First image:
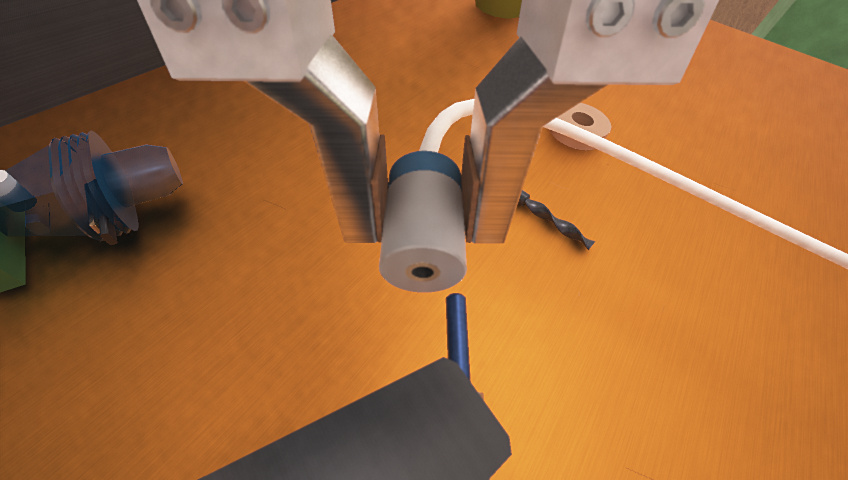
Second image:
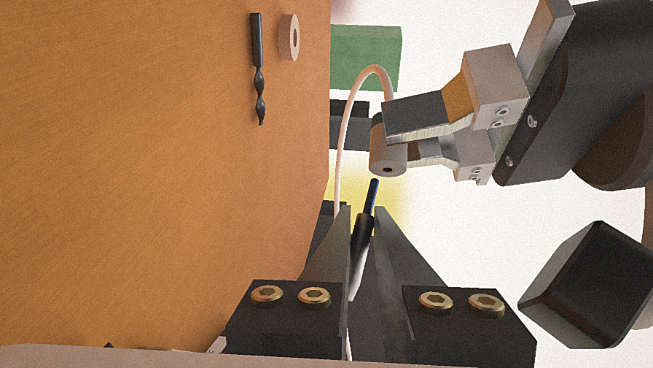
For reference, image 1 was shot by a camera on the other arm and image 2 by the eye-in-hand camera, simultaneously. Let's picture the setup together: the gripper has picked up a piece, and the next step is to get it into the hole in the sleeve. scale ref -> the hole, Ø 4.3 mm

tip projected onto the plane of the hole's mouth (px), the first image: (455, 287)
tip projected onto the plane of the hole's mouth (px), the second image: (375, 175)
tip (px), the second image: (375, 179)
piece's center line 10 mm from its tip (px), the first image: (457, 346)
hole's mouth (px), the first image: (422, 272)
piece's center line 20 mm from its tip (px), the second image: (365, 220)
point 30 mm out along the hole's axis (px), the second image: (384, 236)
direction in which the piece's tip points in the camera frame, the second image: [0.26, -0.90, 0.33]
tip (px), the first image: (455, 295)
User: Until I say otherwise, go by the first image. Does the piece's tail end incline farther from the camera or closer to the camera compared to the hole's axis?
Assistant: farther
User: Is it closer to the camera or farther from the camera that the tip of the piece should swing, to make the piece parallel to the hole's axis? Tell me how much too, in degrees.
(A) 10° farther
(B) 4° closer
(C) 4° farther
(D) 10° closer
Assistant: A
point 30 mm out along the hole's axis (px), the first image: (418, 456)
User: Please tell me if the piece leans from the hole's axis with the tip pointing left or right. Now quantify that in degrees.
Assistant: 1° left
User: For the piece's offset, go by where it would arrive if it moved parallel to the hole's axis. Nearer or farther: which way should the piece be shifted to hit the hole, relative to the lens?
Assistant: Nearer
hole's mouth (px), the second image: (387, 169)
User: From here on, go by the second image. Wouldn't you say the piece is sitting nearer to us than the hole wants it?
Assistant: No
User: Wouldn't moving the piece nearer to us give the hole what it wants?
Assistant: Yes
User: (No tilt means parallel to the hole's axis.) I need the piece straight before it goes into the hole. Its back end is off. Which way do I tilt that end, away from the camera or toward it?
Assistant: Toward the camera.
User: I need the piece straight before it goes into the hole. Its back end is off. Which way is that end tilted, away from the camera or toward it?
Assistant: Away from the camera.
